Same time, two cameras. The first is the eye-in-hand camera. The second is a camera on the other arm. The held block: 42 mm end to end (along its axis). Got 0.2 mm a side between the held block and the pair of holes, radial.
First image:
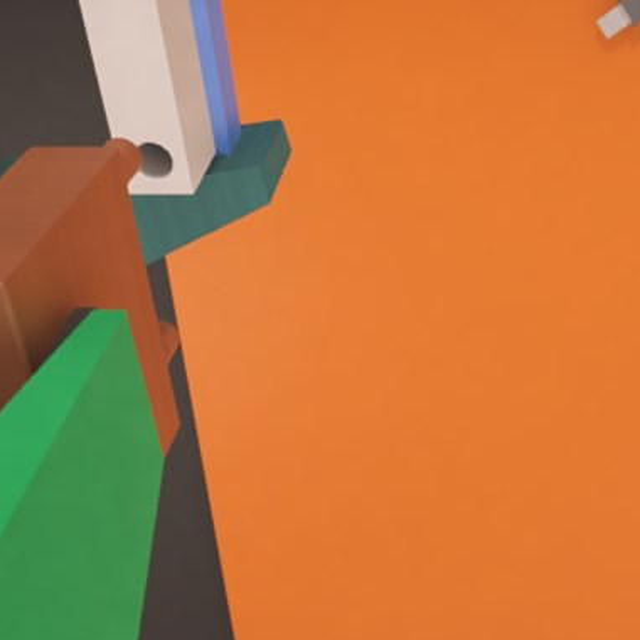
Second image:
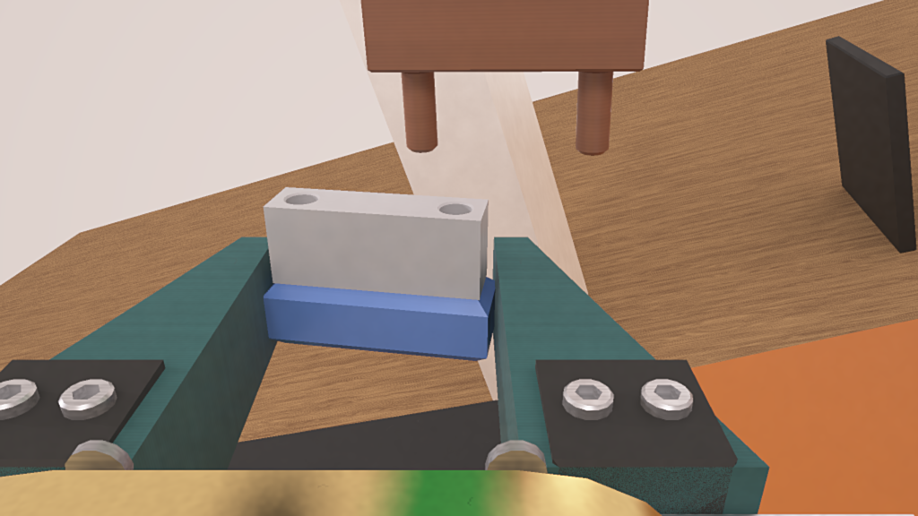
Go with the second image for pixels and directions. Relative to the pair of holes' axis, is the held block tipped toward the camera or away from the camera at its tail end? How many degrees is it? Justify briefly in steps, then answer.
If it were straight, the held block would be seen about 73° from end-on
It's seen about 72° from end-on
Its tail end leans 73 - 72 = 1° toward the camera, so its leading end points away from the camera
Answer: toward, 1 deg
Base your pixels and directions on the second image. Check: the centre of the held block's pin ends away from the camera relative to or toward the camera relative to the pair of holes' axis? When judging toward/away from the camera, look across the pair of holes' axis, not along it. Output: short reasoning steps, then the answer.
The second image: leading end at (505, 150), pair of holes at (377, 203)
The first image: leading end at (144, 248), pair of holes at (131, 66)
Let g be the gap along the axis, d the offset away from the second image's camera, and s the offset to the right in the second image
s ≈ 18.7 mm
In the second image it looks 6.6 mm out along the axis: 0.93 g + 0.36 d - 0.03 s = 6.6
In the first image it looks 16.1 mm out along the axis: 0.45 g - 0.74 d + 0.5 s = 16.1
Solving: g = 9.1 mm, d = -3.6 mm
Answer: toward
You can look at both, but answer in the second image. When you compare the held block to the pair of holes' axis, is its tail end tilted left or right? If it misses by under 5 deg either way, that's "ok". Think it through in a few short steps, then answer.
Leading end at (505, 150)
10 mm back along its center line: (504, 78)
If it were straight, that would be at (507, 78)
The difference has a component of 3.0 px left
At about 7.43 px/mm, that's 3.0 / 7.43 = 0.4 mm
Its tail end leans asin(0.4 / 10) = 2° that way, so its leading end points right
Answer: ok
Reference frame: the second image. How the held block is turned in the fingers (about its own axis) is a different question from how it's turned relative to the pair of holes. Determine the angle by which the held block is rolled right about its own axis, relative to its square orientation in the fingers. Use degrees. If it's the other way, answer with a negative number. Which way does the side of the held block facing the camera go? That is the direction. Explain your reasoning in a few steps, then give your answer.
Across its leading end, its midline runs from (407, 149) to (608, 152)
Square in the fingers, that would run from (407, 149) to (608, 152)
So it's rolled about 0°
Answer: 0
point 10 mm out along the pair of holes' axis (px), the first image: (106, 98)
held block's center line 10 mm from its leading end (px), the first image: (118, 287)
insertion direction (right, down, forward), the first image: [0.00, -0.61, 0.79]
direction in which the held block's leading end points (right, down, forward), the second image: [0.04, 0.89, 0.45]
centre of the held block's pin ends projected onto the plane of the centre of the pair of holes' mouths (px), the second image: (503, 210)
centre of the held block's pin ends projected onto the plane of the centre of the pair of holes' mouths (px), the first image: (164, 213)
